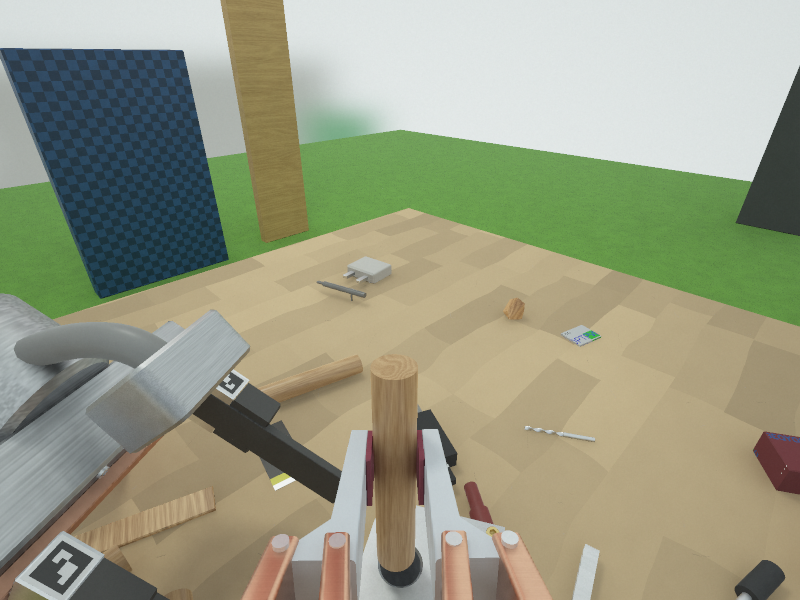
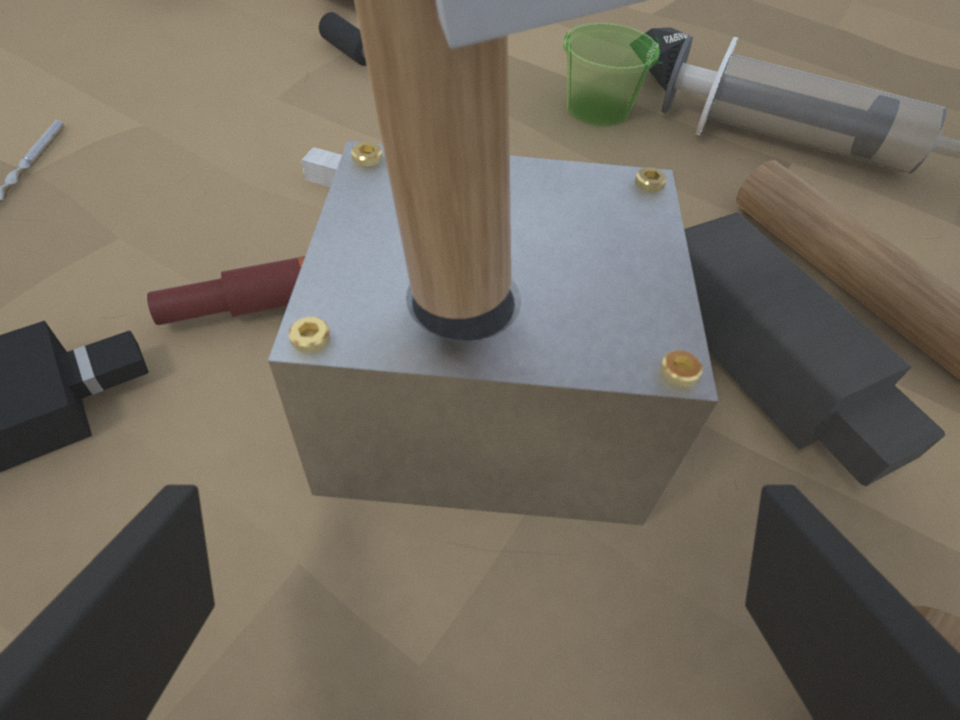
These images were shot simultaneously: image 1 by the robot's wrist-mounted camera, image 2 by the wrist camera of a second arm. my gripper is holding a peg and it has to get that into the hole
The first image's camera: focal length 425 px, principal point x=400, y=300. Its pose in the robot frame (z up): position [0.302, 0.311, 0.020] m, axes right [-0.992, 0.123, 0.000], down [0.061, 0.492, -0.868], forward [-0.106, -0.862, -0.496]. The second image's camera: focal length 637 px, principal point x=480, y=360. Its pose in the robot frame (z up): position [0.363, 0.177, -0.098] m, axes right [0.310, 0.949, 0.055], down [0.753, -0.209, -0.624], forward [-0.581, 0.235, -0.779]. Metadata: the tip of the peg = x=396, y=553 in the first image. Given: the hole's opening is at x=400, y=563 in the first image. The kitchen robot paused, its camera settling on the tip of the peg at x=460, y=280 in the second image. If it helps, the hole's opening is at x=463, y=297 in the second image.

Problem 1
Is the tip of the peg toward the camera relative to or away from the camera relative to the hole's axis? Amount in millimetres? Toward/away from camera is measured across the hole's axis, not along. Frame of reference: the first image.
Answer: away, 1 mm
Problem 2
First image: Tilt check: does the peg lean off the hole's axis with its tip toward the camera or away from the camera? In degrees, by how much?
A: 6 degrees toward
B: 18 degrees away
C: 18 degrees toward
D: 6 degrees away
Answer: A
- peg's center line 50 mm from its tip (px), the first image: x=395, y=468
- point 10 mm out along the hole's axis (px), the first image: x=400, y=550
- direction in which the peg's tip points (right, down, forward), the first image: [0.00, 0.92, 0.40]
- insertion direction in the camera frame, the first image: [0.00, 0.87, 0.50]
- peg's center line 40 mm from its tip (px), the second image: x=435, y=40
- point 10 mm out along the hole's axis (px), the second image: x=466, y=255
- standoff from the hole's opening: 6 mm
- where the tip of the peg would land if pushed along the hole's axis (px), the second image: x=459, y=306
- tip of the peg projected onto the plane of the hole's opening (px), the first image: x=396, y=561
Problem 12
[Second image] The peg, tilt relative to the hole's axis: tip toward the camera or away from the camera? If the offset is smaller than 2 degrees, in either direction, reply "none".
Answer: none
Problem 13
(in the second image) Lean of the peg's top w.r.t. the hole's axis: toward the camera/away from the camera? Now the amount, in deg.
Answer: toward, 1 degree
